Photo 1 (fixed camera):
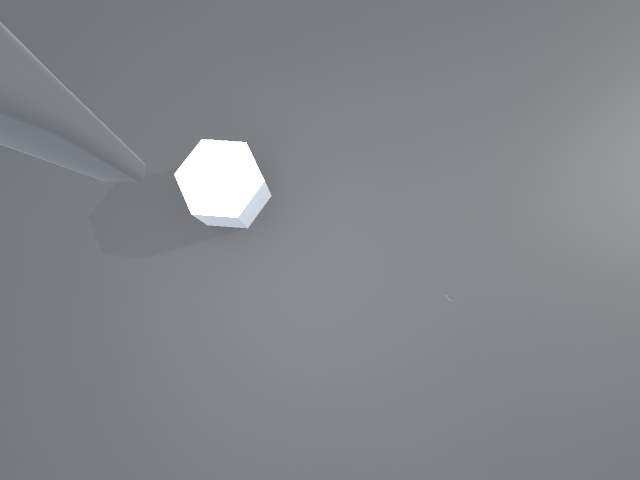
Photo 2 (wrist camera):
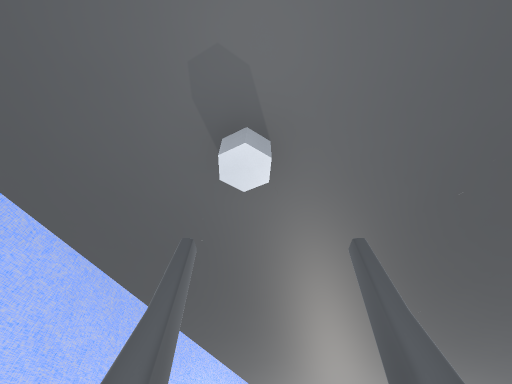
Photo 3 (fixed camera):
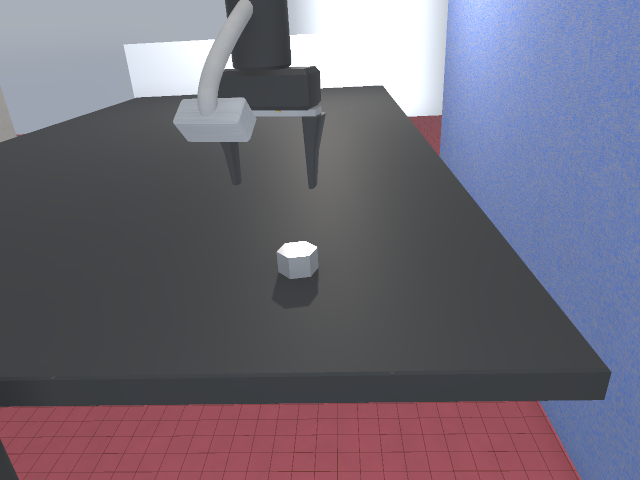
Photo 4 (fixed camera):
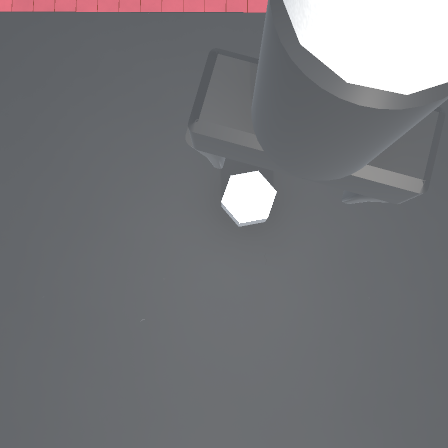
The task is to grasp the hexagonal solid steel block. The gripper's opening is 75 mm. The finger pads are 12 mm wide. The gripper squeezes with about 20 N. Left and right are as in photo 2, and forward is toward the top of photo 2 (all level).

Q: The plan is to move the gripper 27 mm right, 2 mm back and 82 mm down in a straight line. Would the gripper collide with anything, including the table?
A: Yes.
